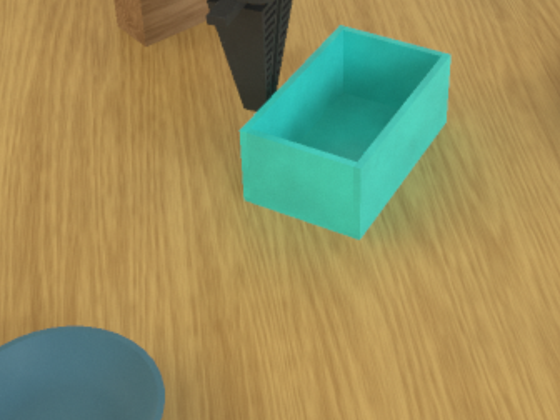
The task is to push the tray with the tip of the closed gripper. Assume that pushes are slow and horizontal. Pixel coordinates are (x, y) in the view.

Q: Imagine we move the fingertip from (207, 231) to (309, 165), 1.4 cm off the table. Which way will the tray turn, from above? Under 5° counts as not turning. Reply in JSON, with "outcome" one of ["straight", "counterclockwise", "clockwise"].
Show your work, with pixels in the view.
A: In the view, it goes mostly right.
The center of mass is at (349, 133). Projected to the push's height, it's at (349, 140).
The push's line passes through the center of mass.
Pushing right, through the center of mass, slides it with almost no turn.
Answer: {"outcome": "straight"}
